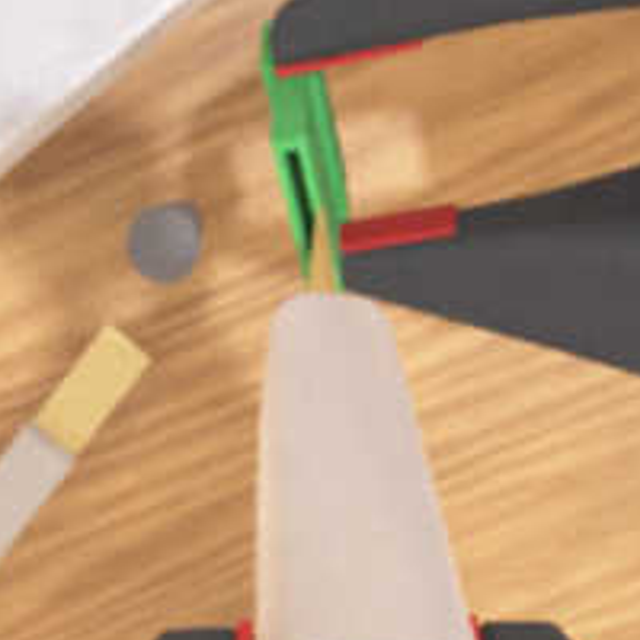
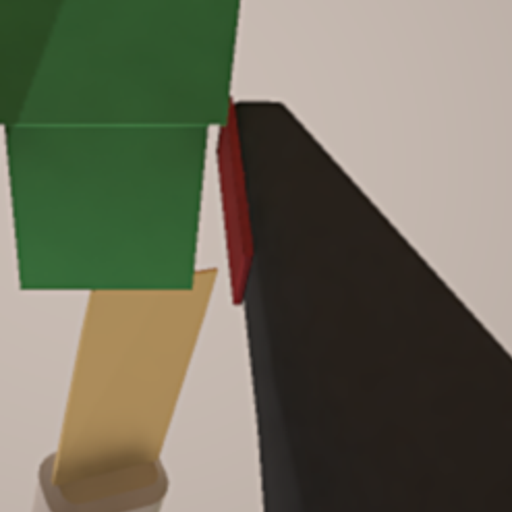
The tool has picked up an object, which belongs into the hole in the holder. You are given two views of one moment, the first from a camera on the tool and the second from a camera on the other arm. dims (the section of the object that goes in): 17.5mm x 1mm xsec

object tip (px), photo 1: [311, 275]
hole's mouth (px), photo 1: [307, 222]
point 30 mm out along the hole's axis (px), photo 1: [309, 331]
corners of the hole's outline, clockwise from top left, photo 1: [282, 151], [297, 148], [331, 287], [317, 290]
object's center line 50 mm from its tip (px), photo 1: [327, 413]
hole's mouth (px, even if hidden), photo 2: [106, 276]
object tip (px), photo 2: [156, 278]
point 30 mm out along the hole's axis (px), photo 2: [106, 414]
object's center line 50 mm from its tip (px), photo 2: [98, 499]
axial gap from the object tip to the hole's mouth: 1.6 mm
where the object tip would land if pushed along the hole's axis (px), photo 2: [156, 270]
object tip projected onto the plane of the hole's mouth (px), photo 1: [311, 269]

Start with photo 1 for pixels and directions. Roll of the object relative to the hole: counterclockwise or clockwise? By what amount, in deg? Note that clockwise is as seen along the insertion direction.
clockwise, 20 deg

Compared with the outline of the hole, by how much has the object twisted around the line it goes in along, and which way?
Clockwise, 20°.

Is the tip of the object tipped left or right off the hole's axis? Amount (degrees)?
left, 1 deg

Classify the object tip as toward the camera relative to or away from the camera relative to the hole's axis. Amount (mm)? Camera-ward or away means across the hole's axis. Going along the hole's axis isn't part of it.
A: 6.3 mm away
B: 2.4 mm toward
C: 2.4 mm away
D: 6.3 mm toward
A

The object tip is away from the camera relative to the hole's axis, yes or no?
yes

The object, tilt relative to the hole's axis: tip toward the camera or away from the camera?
away

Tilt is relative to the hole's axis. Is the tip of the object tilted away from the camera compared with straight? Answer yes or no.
yes

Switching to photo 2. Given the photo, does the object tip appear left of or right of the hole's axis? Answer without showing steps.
right

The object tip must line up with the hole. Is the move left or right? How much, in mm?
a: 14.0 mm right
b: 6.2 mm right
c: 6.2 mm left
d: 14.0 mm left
c
